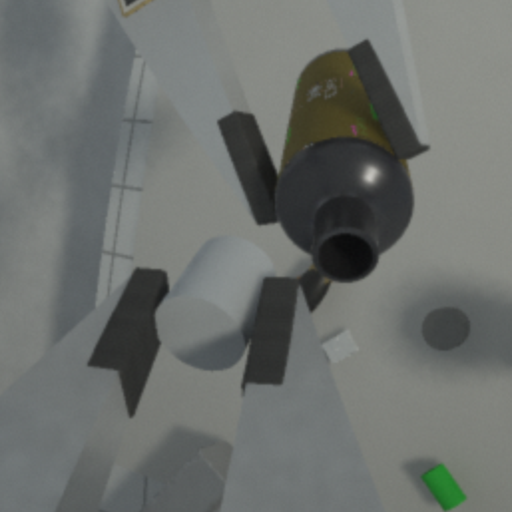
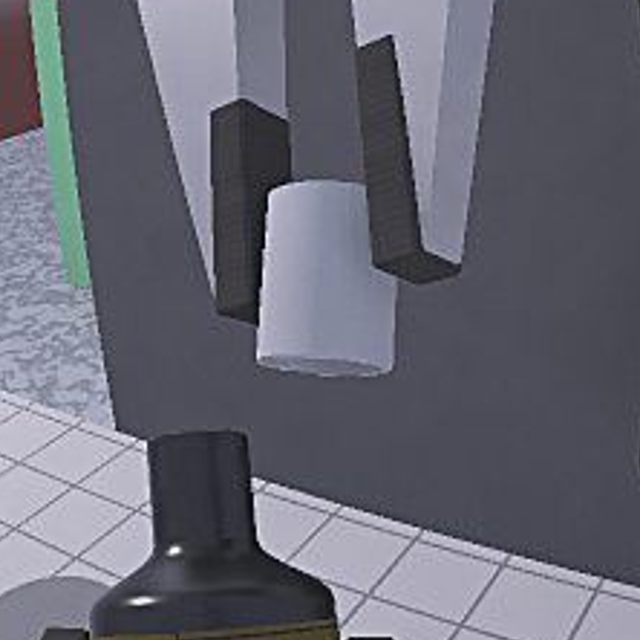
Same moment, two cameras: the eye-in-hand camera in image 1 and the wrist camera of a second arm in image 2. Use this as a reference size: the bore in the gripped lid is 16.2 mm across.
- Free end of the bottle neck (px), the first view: [345, 256]
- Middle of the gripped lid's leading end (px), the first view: [235, 270]
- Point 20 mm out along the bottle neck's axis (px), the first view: [346, 307]
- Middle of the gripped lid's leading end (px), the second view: [324, 366]
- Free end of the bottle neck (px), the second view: [197, 439]
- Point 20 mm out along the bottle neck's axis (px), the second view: [189, 313]
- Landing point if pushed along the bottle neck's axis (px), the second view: [328, 410]
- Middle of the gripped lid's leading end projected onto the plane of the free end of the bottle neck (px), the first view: [239, 256]
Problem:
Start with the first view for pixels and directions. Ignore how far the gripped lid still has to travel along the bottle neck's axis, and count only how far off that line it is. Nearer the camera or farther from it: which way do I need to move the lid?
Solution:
Nearer the camera.
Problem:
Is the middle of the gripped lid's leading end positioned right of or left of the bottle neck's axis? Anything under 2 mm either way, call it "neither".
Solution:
Left
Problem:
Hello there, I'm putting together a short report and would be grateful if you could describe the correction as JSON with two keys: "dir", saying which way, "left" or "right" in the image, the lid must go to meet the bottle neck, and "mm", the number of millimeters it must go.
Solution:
{"dir": "right", "mm": 24}
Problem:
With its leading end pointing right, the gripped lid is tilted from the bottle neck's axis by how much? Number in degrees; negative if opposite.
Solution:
10
